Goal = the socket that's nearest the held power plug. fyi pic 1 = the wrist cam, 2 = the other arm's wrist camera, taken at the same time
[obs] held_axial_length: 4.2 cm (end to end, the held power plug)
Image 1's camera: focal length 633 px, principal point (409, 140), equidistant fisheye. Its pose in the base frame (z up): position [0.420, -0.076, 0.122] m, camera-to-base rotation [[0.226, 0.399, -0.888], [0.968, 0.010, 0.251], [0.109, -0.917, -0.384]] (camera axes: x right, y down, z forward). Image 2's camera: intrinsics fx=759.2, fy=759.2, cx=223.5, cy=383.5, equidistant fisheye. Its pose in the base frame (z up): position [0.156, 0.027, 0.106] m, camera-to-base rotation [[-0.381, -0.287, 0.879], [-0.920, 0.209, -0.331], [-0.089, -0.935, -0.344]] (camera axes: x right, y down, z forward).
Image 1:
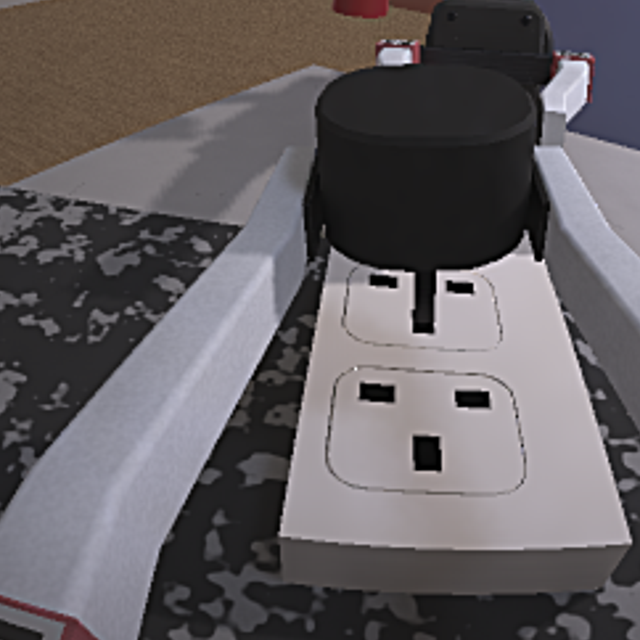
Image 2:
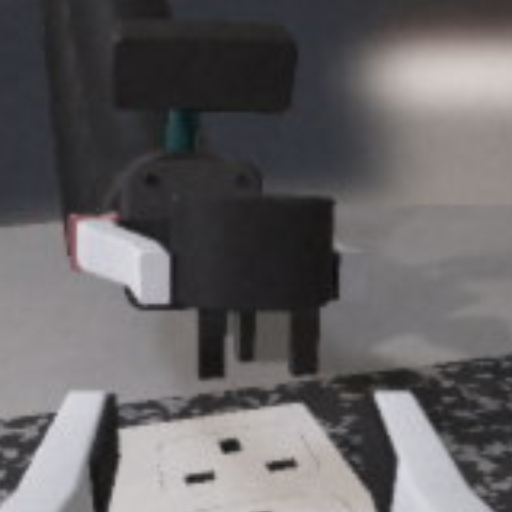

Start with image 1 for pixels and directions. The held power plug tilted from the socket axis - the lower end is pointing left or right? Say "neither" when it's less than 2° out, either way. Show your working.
Lower end at (423, 286)
30 mm back along its center line: (425, 156)
If it were straight, that would be at (442, 153)
The difference has a component of 16.6 px left
At about 5.49 px/mm, that's 16.6 / 5.49 = 3.0 mm
Its back end leans asin(3.0 / 30) = 6° that way, so its lower end points right
Answer: Right
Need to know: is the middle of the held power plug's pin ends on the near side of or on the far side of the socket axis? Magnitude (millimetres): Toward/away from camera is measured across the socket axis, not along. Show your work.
Image 1: lower end at (423, 286), socket at (426, 426)
Image 2: lower end at (249, 366), socket at (234, 456)
Let g be the gap along the axis, d the offset away from image 1's camera, and s the offset to the right in image 1
s ≈ -5.7 mm
In image 1 it looks 28.2 mm out along the axis: 0.67 g + 0.74 d + 0.02 s = 28.2
In image 2 it looks 21.8 mm out along the axis: 0.9 g - 0.43 d = 21.8
Solving: g = 29.7 mm, d = 11.4 mm
Answer: 11.4 mm to the far side
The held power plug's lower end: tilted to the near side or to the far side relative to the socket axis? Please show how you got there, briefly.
If it were straight, the held power plug would be seen about 54° from end-on
It's seen about 51° from end-on
Its back end leans 54 - 51 = 3° to the near side, so its lower end points to the far side
Answer: Far side
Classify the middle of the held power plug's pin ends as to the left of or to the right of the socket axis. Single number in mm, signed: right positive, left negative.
-5.7
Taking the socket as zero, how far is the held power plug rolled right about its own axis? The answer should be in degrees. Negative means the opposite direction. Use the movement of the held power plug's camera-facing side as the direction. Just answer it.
0
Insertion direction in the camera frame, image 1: [-0.11, 0.92, 0.38]
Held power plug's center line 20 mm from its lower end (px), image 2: (251, 286)
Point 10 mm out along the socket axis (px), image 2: (231, 423)
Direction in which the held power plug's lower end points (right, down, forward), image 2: [-0.01, 0.96, 0.27]
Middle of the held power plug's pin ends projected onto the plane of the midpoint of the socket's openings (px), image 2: (258, 473)
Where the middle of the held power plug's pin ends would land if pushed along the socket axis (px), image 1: (407, 387)
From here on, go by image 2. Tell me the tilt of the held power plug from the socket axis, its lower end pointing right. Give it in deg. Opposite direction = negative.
-6
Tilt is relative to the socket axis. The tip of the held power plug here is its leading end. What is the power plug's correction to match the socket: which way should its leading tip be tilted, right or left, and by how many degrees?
Right, 6 degrees
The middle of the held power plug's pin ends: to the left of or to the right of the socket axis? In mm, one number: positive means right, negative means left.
5.9
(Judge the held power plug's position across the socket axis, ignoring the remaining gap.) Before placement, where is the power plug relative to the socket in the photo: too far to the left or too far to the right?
It's too far to the right.
